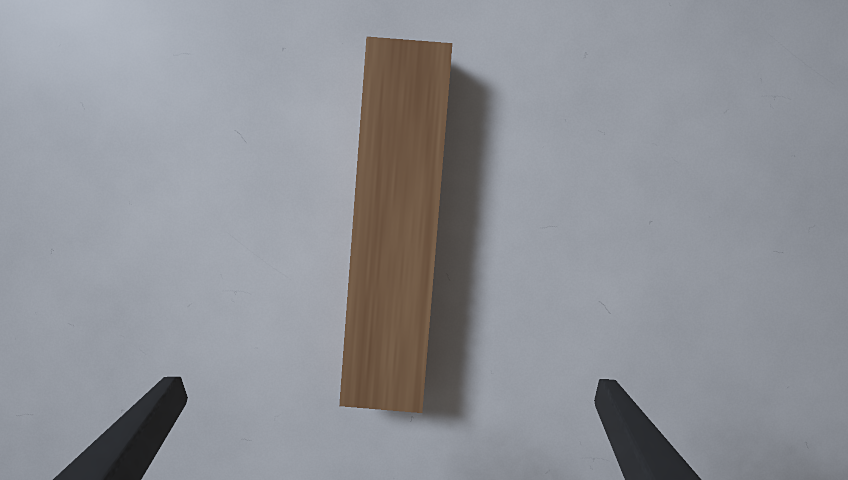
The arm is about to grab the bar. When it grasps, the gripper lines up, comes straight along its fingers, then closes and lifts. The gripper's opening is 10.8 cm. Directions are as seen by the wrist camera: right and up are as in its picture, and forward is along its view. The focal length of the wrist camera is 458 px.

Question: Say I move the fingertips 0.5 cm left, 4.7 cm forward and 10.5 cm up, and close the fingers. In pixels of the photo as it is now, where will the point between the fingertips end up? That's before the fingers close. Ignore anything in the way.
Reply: [386, 60]

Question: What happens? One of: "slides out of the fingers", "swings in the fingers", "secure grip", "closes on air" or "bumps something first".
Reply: closes on air
